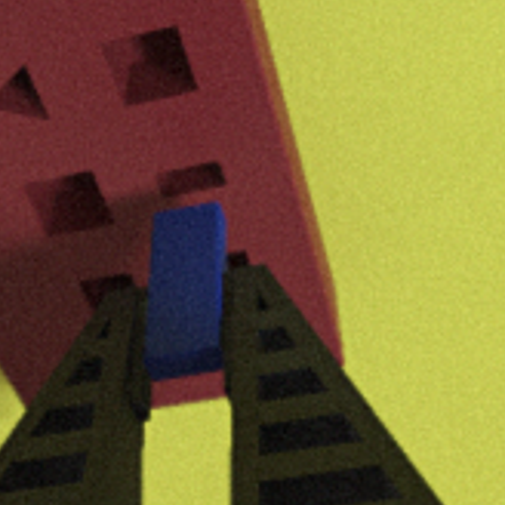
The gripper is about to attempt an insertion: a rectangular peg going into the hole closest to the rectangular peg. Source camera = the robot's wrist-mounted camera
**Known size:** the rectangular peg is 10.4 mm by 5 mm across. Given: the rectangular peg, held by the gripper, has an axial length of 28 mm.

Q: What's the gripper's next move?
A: It's lined up and straight, so guide it straight in.

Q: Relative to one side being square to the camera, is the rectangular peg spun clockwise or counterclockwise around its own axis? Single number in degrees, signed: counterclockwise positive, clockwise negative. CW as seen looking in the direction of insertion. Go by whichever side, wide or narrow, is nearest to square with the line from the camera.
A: 16.7
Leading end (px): [189, 219]
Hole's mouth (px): [190, 179]
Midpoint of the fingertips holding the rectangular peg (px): [189, 287]
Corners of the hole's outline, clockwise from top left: [153, 174], [219, 160], [227, 185], [162, 198]
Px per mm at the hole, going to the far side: 4.9
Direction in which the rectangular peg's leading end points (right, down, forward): [0.03, -0.65, 0.76]
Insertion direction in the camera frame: [0.03, -0.65, 0.76]
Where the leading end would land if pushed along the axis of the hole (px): [190, 179]
